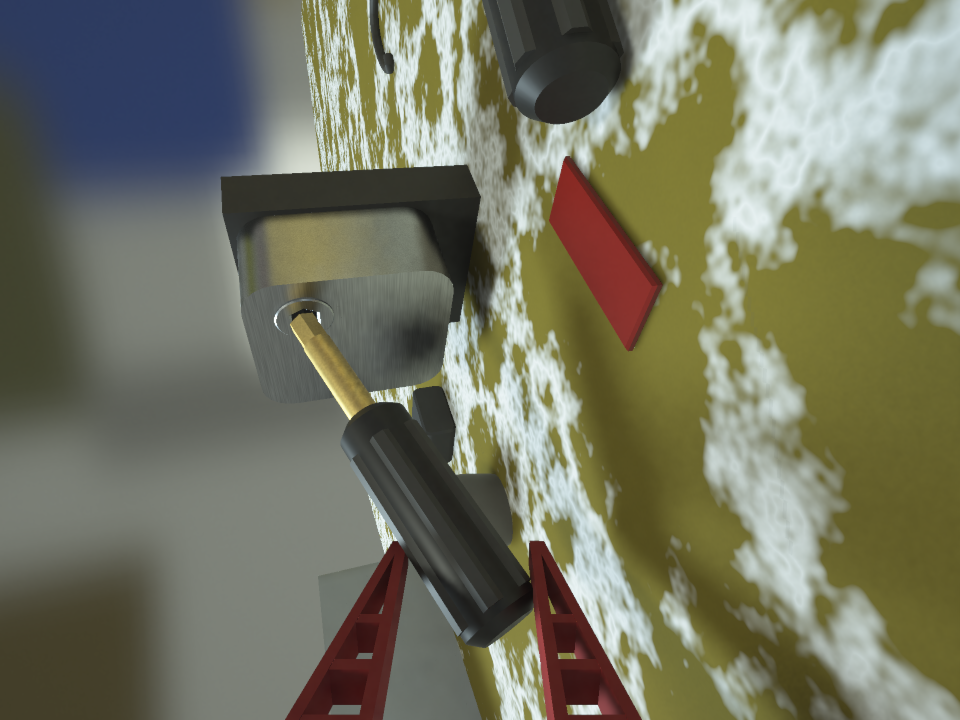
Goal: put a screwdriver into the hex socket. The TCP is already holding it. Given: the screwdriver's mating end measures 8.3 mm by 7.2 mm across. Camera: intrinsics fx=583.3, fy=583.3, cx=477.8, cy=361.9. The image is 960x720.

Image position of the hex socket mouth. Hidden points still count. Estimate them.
(305, 319)

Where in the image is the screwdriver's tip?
(302, 321)

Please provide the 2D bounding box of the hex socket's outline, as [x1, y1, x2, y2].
[291, 310, 318, 328]

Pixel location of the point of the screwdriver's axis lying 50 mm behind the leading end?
(388, 449)

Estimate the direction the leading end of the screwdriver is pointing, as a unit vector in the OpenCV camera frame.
[-0.58, -0.70, 0.42]

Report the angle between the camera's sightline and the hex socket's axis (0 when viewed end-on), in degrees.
49°

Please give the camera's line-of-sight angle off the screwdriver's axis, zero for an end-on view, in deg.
52°

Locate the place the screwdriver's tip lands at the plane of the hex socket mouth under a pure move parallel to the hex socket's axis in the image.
(301, 317)

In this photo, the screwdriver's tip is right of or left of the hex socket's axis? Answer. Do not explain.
Left

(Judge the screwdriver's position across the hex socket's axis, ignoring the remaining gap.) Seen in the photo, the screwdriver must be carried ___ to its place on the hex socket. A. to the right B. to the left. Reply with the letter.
A

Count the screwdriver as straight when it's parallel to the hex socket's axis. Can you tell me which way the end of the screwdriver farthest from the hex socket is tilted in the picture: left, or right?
Right

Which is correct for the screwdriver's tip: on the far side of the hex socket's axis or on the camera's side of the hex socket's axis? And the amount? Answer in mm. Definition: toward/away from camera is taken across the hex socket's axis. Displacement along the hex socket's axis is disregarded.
Camera's side, 1.0 mm

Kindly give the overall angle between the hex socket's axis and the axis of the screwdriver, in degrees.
20°
